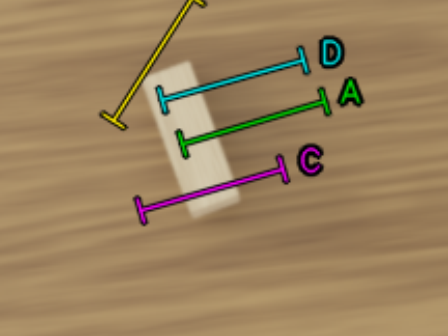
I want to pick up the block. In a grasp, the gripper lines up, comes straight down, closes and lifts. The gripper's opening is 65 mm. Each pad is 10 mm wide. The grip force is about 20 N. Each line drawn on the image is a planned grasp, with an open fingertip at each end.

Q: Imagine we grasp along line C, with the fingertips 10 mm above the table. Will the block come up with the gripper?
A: Yes.
